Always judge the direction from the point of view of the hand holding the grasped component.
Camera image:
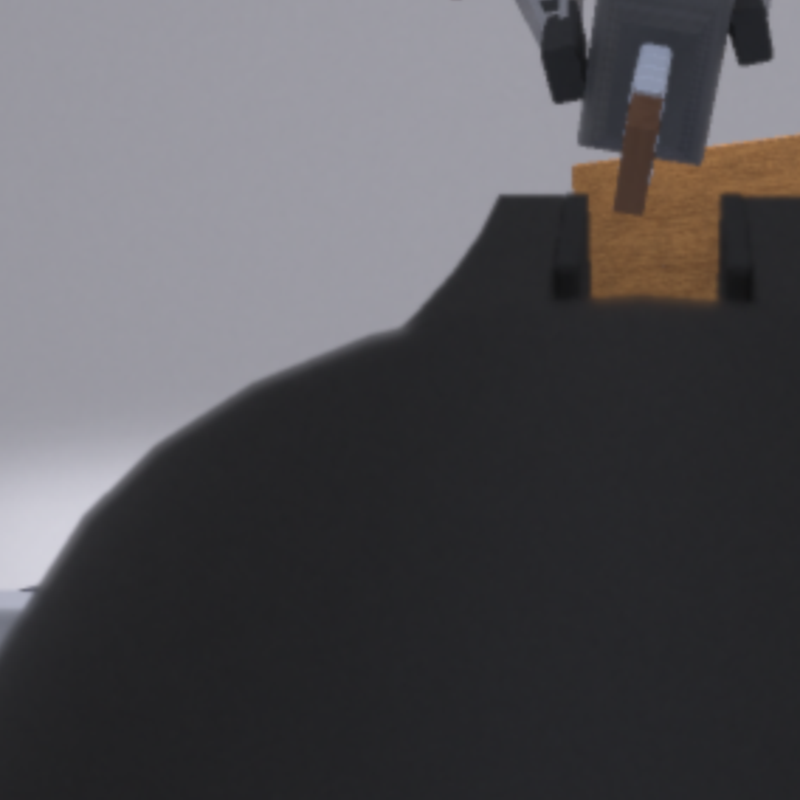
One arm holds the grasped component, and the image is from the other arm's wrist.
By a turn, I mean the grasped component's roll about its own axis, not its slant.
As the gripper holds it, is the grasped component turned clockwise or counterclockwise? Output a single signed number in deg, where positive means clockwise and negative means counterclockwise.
-20
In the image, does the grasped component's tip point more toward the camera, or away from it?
toward
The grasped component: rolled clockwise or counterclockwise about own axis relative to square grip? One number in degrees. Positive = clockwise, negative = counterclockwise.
-20
